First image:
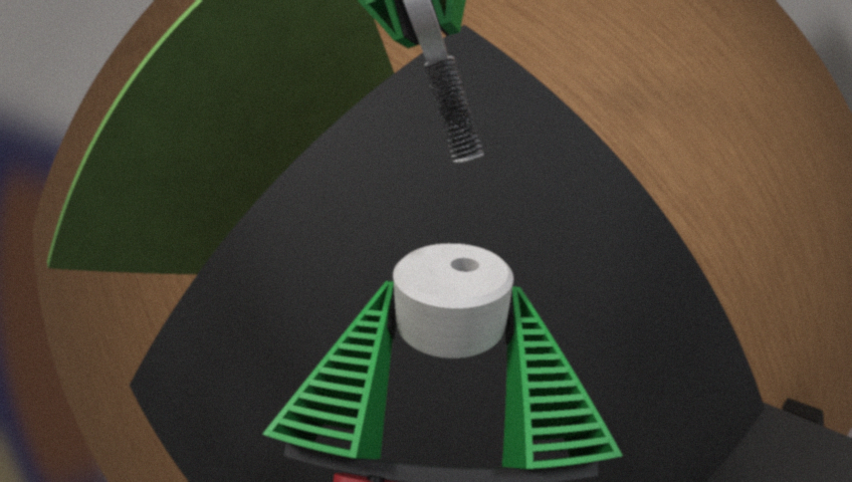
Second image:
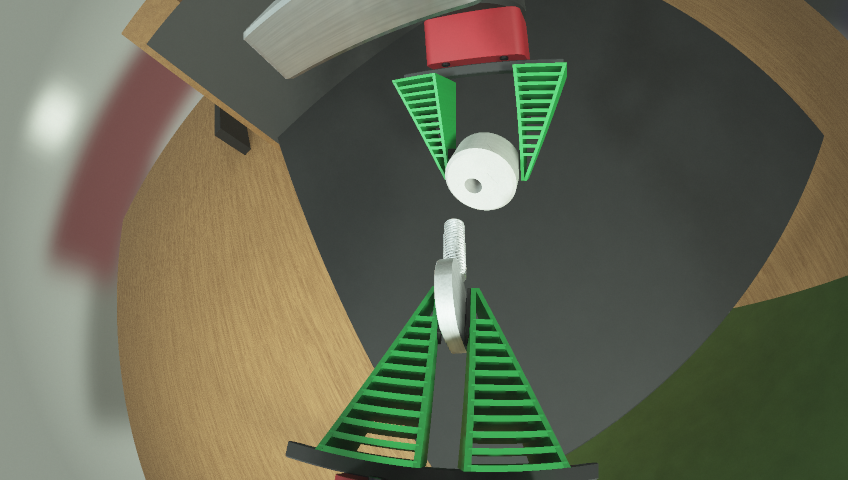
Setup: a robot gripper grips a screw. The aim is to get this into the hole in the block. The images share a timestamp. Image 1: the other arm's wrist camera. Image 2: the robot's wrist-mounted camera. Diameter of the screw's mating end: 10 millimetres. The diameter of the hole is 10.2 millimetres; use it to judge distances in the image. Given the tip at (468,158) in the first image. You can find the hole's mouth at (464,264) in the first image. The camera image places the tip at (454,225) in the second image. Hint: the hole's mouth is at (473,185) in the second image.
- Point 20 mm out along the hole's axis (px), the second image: (463,207)
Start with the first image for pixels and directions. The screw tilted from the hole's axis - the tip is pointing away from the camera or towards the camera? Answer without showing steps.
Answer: Towards
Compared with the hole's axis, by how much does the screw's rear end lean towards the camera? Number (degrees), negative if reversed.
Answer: -4
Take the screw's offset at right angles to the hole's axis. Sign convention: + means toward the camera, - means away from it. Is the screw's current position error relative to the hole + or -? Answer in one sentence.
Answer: The error is +.
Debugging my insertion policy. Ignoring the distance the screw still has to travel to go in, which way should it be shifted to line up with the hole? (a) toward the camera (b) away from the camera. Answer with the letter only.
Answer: b
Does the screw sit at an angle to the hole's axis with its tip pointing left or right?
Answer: Right
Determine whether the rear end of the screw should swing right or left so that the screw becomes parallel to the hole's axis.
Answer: Right
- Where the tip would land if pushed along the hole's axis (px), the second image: (473,183)
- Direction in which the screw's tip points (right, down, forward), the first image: [0.29, 0.91, 0.30]
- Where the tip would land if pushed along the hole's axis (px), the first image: (463,267)
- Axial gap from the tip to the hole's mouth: 37.0 mm
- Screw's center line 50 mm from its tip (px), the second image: (454,318)
